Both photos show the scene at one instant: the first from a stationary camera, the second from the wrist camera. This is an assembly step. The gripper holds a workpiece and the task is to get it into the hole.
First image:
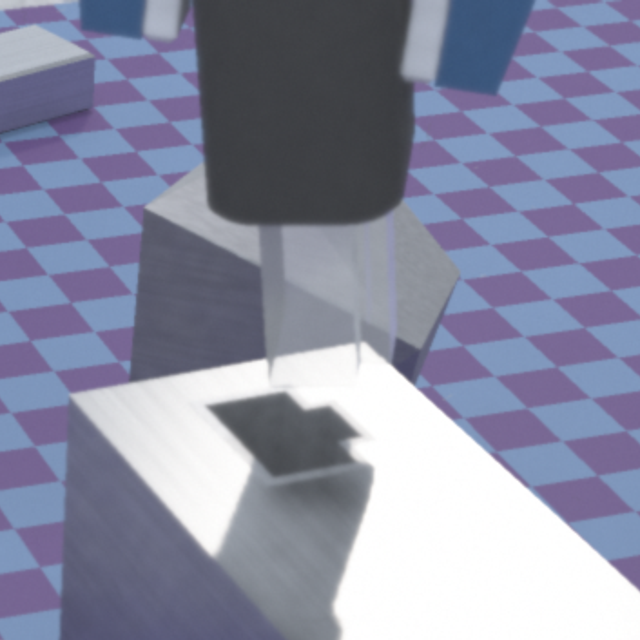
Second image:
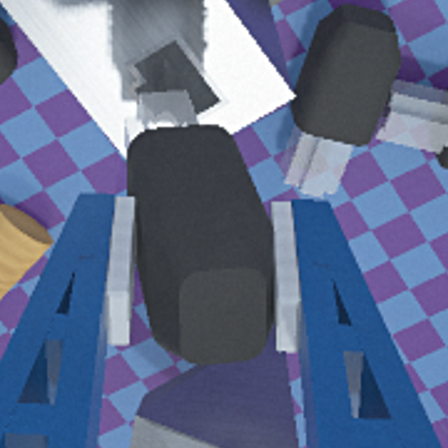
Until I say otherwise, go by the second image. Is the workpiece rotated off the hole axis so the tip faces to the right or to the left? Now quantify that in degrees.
Left, 7 deg
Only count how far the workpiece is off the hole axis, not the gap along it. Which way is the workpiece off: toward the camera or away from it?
Away from the camera, 4 mm.
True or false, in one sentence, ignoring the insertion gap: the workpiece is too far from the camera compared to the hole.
True, it is too far from the camera.
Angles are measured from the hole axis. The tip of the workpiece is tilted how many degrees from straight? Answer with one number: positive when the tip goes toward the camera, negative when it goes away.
-5°
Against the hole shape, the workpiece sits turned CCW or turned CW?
CW
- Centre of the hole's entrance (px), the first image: (279,433)
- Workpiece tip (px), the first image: (321,348)
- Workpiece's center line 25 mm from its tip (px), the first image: (306,44)
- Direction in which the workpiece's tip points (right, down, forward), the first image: [0.12, 0.78, 0.61]
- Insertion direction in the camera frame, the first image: [-0.01, 0.83, 0.56]
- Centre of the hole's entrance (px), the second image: (177,83)
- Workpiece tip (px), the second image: (163,129)
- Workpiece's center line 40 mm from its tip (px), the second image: (220,307)
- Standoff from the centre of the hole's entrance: 5 mm
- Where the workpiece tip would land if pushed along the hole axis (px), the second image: (162,108)
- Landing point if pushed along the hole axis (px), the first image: (315,412)
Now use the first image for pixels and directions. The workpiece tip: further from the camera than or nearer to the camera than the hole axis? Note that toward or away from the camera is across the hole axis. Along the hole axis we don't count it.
Further
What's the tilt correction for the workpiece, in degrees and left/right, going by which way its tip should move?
7° left
